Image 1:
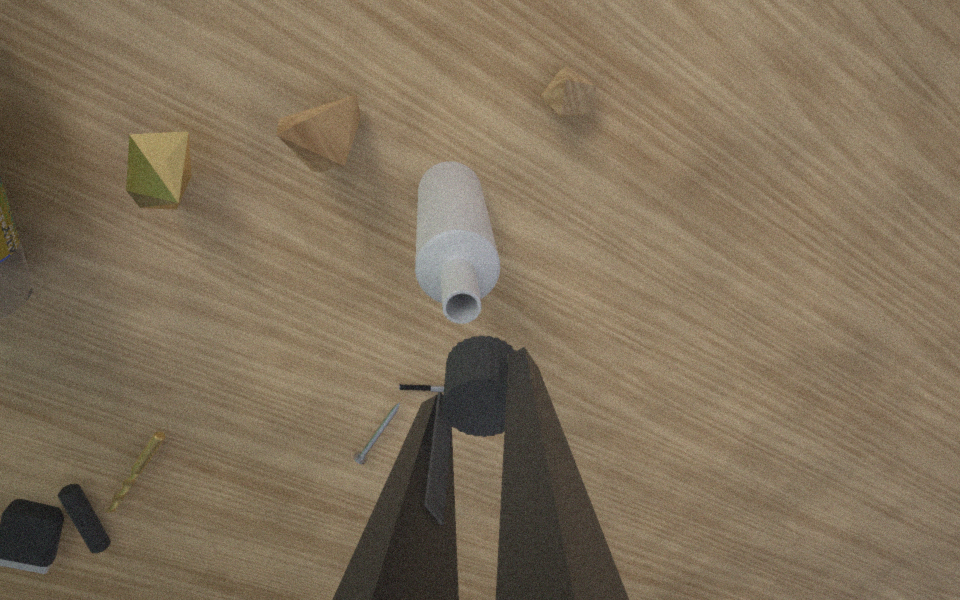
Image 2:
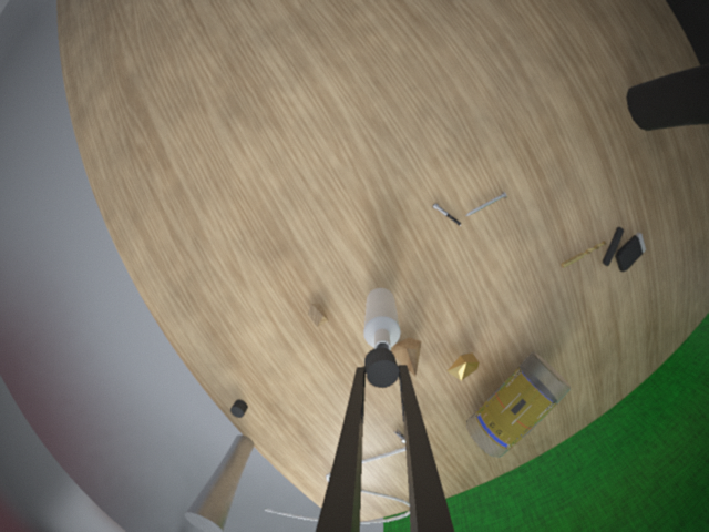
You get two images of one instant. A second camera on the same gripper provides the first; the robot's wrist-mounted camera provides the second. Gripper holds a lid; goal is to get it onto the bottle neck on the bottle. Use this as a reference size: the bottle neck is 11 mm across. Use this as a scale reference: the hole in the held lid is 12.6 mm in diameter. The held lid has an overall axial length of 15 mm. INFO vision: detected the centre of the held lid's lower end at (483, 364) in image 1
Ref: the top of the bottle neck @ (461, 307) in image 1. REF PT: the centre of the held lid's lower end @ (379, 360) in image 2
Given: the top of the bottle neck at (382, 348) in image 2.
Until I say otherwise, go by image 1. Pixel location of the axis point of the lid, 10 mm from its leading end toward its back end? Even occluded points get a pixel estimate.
(482, 392)

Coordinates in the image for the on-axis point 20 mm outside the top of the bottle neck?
(466, 348)

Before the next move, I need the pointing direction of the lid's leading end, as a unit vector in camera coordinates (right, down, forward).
[0.01, -0.57, 0.82]

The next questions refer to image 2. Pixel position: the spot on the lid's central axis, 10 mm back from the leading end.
(381, 369)

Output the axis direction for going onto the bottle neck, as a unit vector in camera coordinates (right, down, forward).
[0.05, -0.23, 0.97]

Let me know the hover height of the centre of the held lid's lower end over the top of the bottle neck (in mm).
23.5

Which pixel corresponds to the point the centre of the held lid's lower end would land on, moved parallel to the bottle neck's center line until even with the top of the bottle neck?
(379, 342)

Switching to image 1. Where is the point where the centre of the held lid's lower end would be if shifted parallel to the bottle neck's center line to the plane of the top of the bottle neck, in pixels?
(476, 314)

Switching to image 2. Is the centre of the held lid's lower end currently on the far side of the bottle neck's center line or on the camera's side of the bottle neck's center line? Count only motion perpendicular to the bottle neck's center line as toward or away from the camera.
Camera's side

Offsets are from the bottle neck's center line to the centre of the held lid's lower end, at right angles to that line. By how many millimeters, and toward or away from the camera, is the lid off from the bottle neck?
4.3 mm toward the camera.

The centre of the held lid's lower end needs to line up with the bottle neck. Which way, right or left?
Right

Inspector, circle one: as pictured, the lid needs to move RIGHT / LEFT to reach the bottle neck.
Right

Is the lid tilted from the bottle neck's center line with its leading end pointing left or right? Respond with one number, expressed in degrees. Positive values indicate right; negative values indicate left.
-6

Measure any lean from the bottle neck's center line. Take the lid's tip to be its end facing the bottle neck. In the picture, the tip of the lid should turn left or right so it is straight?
right

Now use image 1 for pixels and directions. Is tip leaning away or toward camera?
toward

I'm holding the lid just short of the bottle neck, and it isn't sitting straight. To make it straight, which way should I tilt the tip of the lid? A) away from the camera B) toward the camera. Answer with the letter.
A
